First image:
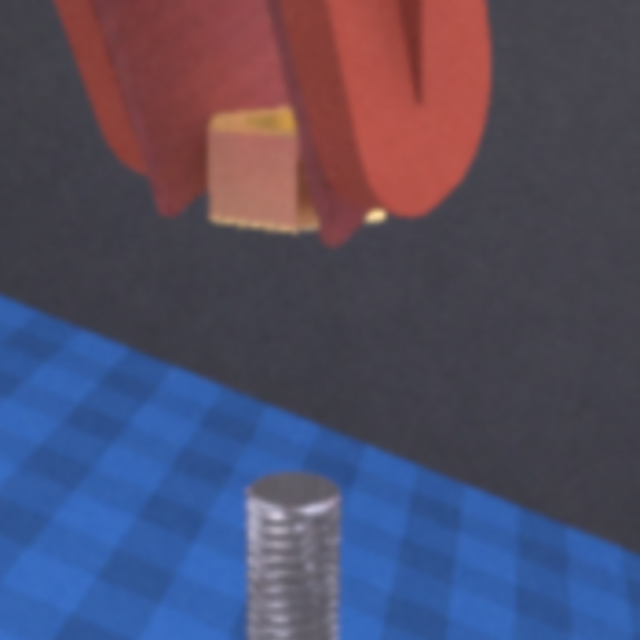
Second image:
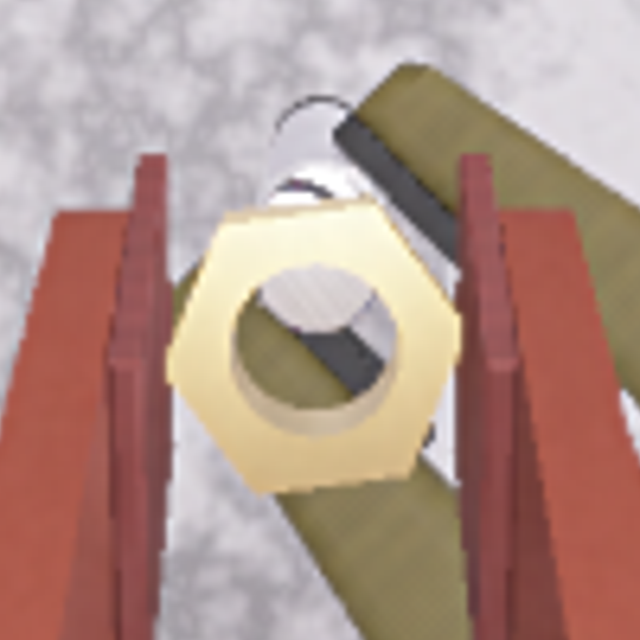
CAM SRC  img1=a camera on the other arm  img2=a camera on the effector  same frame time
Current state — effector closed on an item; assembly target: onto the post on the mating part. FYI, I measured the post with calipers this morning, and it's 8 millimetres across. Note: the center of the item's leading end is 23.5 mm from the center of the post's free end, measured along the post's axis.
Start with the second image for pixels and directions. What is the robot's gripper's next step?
It's lined up and straight, so push it straight on.

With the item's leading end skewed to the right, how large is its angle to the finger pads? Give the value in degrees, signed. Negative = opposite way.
0.0
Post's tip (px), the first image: (293, 489)
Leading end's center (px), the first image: (295, 210)
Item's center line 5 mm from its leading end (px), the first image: (296, 145)
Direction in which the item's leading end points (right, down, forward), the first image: [0.03, 0.94, 0.33]
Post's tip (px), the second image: (316, 269)
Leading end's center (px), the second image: (314, 328)
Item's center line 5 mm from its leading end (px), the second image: (314, 344)
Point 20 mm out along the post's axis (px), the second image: (314, 318)
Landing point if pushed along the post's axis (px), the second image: (316, 269)
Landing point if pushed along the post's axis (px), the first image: (293, 489)
